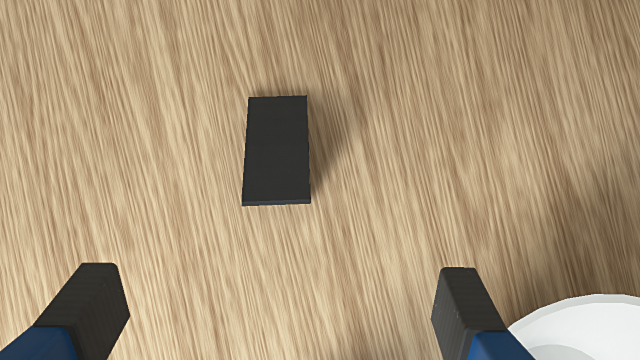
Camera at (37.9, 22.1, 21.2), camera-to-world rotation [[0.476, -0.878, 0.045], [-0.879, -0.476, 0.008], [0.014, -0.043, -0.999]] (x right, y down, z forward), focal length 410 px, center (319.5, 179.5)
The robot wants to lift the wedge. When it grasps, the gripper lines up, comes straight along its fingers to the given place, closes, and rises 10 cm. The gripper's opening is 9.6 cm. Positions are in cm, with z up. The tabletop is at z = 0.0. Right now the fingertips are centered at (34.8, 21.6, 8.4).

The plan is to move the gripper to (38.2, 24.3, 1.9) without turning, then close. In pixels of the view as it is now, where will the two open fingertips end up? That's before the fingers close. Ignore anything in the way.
(174, 168) and (378, 171)

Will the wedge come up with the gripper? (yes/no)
yes
